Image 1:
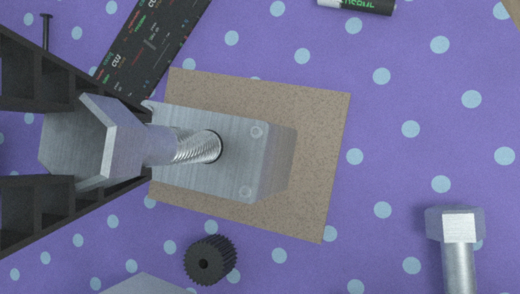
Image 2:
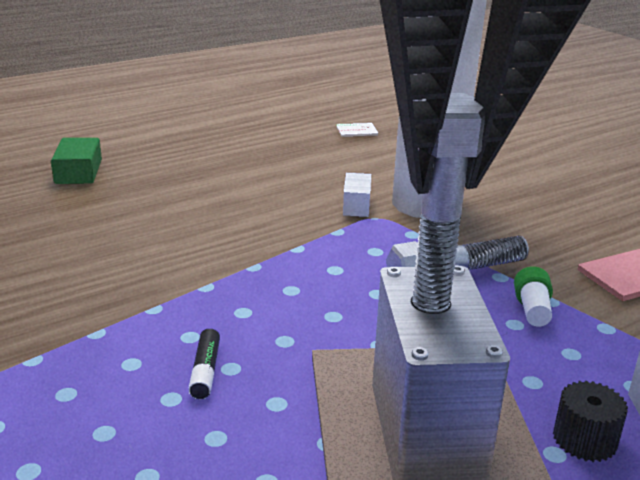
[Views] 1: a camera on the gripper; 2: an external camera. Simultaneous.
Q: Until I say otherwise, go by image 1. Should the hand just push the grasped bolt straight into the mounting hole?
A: Yes. It's lined up and straight, so push it straight in.
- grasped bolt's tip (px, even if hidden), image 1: (206, 146)
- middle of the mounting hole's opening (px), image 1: (207, 146)
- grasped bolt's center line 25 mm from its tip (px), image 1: (181, 146)
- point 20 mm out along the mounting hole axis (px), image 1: (187, 146)
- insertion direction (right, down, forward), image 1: [0.30, 0.00, 0.95]
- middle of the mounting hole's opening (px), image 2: (430, 302)
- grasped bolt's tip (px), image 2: (430, 302)
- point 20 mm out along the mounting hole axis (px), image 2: (435, 260)
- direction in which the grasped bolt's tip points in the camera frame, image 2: [-0.03, 0.88, 0.48]
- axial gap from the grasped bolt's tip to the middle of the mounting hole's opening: 0.2 mm
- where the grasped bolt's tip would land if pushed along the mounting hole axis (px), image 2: (430, 302)
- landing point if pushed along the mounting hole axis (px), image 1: (206, 146)
